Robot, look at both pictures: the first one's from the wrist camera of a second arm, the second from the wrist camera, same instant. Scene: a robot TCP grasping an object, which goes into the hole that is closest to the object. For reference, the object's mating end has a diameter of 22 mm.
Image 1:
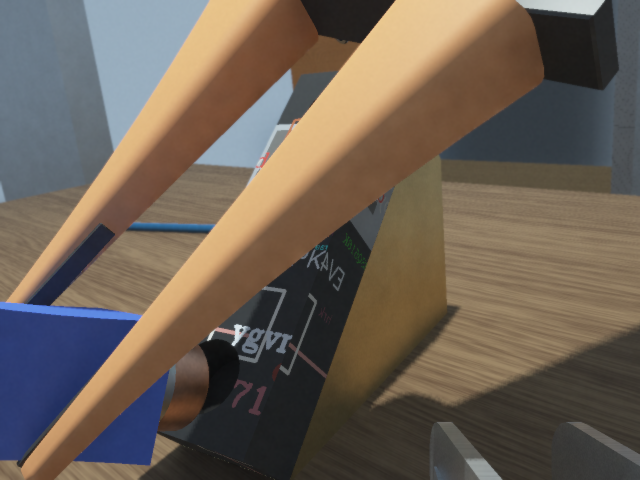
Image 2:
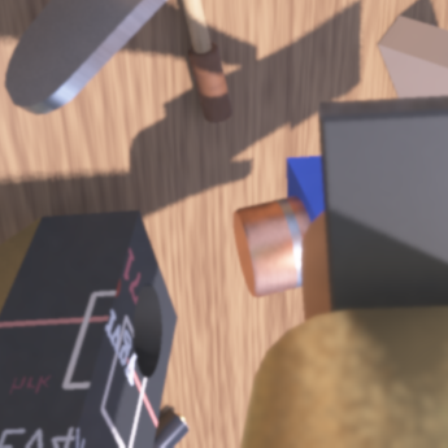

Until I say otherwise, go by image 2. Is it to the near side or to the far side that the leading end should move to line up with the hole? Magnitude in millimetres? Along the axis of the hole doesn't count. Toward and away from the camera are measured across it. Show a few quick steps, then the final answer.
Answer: Image 2: leading end at (243, 253), hole at (148, 329)
Image 1: leading end at (179, 382), hole at (205, 375)
Let g be the gap along the axis, d the offset away from image 2's camera, and s the offset downward in image 2
s ≈ -16.9 mm
In image 2 it looks 22.3 mm out along the axis: 0.95 g + 0.3 d + 0.01 s = 22.3
In image 1 it looks 4.6 mm across the axis (down is positive): 0.8 d - 0.61 s = 4.6
Solving: g = 25.9 mm, d = -7.1 mm
Answer: far side, 7.1 mm
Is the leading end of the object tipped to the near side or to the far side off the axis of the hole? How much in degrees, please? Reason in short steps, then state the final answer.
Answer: If it were straight, the object would be seen about 80° from end-on
It's seen about 98° from end-on
Its back end leans 98 - 80 = 18° to the far side, so its leading end points to the near side
Answer: near side, 18°
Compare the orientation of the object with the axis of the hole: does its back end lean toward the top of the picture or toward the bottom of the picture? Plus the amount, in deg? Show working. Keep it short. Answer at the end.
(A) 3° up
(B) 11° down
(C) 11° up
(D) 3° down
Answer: Leading end at (243, 253)
10 mm back along its center line: (283, 244)
If it were straight, that would be at (284, 251)
The difference has a component of 7.7 px toward the top of the picture
At about 4.16 px/mm, that's 7.7 / 4.16 = 1.9 mm
Its back end leans asin(1.9 / 10) = 11° that way, so its leading end points toward the bottom of the picture
Answer: C
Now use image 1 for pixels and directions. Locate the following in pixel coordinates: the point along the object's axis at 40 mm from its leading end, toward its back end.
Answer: (8, 373)
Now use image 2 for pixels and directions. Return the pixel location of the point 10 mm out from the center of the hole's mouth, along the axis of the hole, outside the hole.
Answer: (188, 327)
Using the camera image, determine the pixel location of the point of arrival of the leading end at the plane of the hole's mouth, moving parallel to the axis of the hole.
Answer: (138, 260)
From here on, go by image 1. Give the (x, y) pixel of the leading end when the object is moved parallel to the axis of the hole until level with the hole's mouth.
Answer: (236, 416)
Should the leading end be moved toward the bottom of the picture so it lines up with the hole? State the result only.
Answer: no
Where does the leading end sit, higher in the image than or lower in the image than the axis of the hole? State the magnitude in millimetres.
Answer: lower, 5.0 mm
